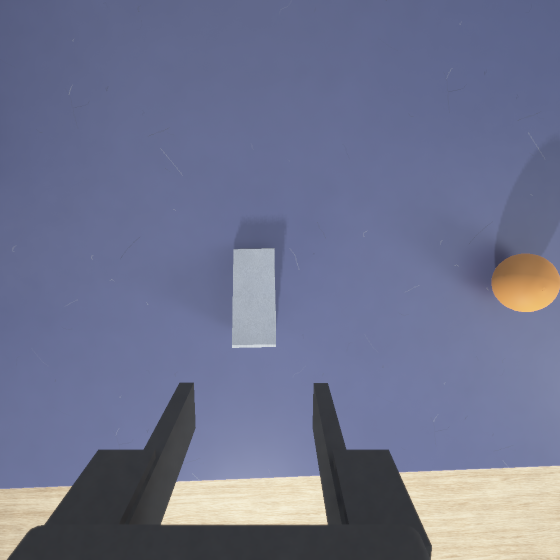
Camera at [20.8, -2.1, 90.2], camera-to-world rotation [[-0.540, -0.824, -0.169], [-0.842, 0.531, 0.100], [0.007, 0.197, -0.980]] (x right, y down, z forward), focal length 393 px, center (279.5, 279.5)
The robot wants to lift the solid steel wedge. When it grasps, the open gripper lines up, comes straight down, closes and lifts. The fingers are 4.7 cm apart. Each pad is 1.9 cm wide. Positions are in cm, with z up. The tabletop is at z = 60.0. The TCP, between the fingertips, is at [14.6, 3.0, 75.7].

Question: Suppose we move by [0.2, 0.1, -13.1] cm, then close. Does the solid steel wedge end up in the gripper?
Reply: Yes

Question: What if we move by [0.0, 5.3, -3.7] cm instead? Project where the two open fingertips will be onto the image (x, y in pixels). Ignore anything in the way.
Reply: [125, 418] and [218, 418]

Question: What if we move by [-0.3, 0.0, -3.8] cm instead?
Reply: [214, 370] and [309, 370]

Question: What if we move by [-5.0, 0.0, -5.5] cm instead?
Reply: [267, 423] and [351, 423]

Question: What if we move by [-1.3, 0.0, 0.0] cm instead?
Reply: [213, 427] and [328, 427]

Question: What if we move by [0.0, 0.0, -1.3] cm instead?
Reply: [201, 388] and [309, 388]

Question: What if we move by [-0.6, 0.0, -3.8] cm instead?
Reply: [218, 374] and [312, 374]

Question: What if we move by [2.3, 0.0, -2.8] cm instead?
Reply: [178, 334] and [280, 334]

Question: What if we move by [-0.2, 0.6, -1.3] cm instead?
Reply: [192, 398] and [300, 398]
